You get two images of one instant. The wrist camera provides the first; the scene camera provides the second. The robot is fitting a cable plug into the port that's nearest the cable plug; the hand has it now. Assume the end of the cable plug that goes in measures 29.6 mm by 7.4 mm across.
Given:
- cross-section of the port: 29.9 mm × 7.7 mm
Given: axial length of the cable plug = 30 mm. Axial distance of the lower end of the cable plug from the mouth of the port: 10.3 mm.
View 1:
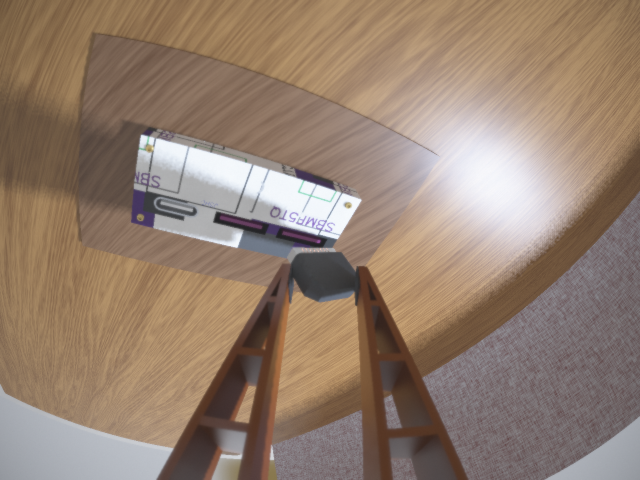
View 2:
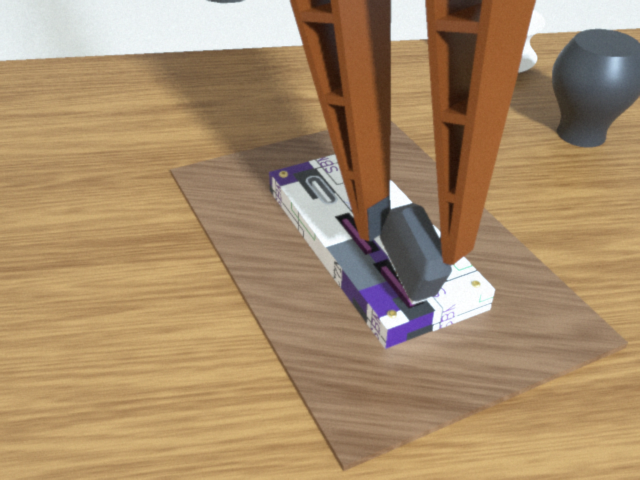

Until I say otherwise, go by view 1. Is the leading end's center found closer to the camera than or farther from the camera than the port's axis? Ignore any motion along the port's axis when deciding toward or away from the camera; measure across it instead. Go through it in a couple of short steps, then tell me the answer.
View 1: leading end at (310, 252), port at (302, 238)
View 2: leading end at (404, 270), port at (397, 282)
Let g be the gap along the axis, d the offset away from view 1's camera, and s the offset to the right in view 1
s ≈ 3.1 mm
In view 1 it looks 8.6 mm out along the axis: 0.65 g + 0.76 d - 0.01 s = 8.6
In view 2 it looks 5.1 mm out along the axis: 0.73 g - 0.64 d - 0.24 s = 5.1
Solving: g = 10.3 mm, d = 2.6 mm
=> farther
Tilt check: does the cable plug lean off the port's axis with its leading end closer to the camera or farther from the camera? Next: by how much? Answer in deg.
closer, 12°
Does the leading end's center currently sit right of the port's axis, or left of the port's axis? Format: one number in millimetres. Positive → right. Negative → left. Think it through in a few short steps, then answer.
Leading end at (310, 252), port at (302, 238)
Gap along the axis ≈ 10.3 mm
Pushed straight in, it lands at (307, 240)
Its miss has a component of 5.3 px right
Scale that way ≈ 1.73 px/mm
Offset = 5.3 / 1.73 = 3.1 mm
=> 3.1
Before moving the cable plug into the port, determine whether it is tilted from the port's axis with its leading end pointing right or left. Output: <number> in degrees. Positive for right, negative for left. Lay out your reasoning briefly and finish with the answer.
Leading end at (310, 252)
30 mm back along its center line: (338, 294)
If it were straight, that would be at (321, 293)
The difference has a component of 16.9 px right
At about 2.03 px/mm, that's 16.9 / 2.03 = 8.3 mm
Its back end leans asin(8.3 / 30) = 16° that way, so its leading end points left
=> -16
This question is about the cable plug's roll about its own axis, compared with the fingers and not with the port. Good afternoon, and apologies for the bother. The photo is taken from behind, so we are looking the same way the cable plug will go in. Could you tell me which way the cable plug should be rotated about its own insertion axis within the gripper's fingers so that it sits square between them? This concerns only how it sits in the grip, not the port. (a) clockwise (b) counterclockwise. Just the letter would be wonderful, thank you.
b
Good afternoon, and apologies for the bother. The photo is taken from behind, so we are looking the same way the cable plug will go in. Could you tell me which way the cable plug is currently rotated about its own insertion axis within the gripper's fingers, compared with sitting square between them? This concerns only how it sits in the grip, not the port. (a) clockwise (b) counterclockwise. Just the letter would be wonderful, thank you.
a
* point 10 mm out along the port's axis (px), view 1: (304, 249)
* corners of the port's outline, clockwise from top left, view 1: (280, 227), (327, 239), (322, 248), (275, 237)
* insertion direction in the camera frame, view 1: [-0.19, -0.64, 0.75]
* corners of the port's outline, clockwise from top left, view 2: (372, 263), (387, 258), (424, 303), (408, 308)
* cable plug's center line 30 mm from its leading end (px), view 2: (424, 232)
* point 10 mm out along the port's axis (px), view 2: (399, 265)
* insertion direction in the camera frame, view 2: [-0.02, 0.76, 0.65]
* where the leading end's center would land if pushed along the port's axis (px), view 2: (402, 289)
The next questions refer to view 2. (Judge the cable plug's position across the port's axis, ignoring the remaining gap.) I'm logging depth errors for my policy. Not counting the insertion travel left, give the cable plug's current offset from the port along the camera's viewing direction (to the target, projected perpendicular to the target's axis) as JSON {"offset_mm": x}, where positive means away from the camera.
{"offset_mm": -3.4}
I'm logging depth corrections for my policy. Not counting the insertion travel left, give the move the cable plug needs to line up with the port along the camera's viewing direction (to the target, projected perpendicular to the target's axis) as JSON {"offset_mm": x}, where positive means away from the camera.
{"offset_mm": 3.4}
